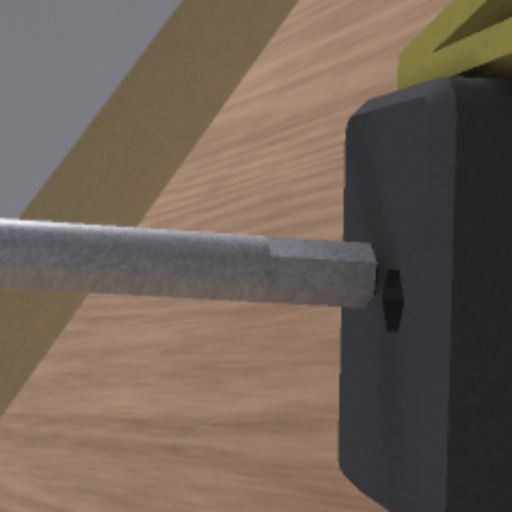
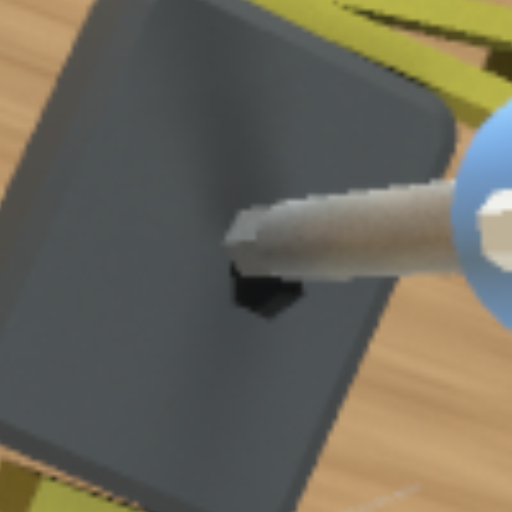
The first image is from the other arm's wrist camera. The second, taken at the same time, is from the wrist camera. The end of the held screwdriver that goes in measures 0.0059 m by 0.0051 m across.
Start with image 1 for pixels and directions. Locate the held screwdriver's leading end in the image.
(371, 276)

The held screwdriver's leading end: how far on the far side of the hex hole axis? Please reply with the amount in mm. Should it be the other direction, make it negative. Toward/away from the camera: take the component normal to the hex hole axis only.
2.0

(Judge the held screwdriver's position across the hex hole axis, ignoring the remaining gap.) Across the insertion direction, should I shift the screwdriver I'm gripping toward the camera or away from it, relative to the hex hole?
I should shift it toward the camera.

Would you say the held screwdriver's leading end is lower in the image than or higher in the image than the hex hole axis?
Higher

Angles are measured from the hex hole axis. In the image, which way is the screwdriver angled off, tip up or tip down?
Tip down

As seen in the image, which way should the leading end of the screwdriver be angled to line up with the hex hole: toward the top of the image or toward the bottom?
top

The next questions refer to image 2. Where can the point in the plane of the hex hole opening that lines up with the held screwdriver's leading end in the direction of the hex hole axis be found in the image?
(254, 242)

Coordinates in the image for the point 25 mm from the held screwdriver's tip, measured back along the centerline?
(354, 235)

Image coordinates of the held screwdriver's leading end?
(258, 243)

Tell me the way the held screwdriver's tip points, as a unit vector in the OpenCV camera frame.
[-0.35, 0.03, 0.93]

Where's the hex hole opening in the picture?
(267, 279)

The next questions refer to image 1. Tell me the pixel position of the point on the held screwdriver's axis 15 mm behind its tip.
(207, 265)

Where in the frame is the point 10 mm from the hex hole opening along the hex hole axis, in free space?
(283, 300)

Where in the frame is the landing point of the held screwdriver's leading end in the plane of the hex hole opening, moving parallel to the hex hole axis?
(386, 276)

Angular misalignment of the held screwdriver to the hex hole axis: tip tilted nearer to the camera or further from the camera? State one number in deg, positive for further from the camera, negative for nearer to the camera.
0

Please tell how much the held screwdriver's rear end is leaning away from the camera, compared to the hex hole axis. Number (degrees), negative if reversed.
0

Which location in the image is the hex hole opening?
(392, 301)

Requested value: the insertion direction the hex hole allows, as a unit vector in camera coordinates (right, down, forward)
[0.98, 0.01, 0.19]

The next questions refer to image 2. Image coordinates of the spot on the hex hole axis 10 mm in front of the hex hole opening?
(300, 283)

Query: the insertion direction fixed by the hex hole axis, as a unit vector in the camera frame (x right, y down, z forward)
[-0.34, -0.01, 0.94]
